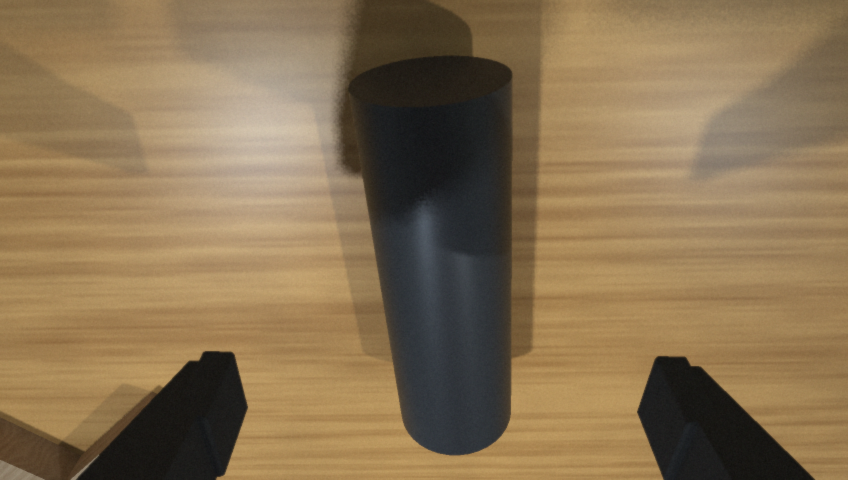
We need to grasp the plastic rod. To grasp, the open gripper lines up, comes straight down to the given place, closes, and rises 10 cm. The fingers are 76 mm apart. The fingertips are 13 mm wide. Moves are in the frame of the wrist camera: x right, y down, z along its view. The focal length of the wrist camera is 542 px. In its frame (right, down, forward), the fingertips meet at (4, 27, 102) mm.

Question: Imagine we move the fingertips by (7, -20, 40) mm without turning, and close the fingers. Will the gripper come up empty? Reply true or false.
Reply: false

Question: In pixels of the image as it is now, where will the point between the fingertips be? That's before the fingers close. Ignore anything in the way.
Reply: (463, 267)

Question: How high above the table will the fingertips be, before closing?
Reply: 13 mm
